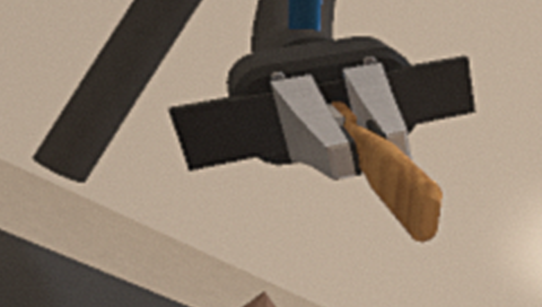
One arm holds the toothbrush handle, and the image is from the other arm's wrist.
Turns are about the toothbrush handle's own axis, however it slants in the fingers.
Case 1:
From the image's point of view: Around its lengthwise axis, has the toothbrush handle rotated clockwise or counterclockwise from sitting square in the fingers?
Clockwise
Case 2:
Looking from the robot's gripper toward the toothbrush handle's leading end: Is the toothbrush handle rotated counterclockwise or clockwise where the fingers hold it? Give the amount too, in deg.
Counterclockwise, 17°
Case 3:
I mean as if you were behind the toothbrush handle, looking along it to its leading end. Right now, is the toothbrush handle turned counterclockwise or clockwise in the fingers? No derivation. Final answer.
Counterclockwise
